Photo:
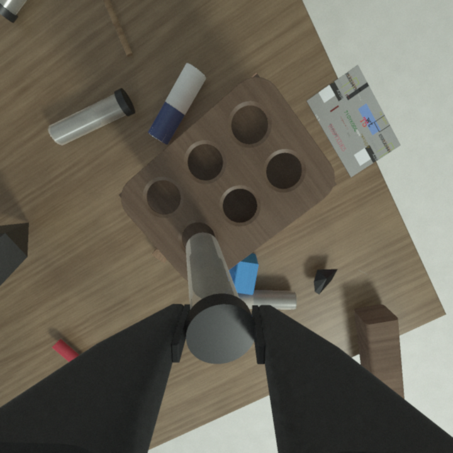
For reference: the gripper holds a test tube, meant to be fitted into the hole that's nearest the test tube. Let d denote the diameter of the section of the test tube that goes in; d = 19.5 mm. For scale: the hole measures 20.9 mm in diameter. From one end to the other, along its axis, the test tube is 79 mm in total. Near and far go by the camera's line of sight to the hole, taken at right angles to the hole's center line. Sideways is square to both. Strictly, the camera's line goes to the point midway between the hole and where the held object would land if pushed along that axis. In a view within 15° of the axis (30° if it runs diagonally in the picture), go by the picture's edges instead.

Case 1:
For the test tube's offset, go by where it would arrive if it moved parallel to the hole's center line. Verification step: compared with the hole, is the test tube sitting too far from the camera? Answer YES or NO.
YES

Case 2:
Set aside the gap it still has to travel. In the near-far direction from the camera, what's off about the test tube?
It's too far from the camera.

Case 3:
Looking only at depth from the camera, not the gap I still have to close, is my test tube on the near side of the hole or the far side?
It's on the far side.

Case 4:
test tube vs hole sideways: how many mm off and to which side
4 mm, right

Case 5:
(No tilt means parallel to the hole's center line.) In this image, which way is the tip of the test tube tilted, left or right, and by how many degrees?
Left, 12 degrees
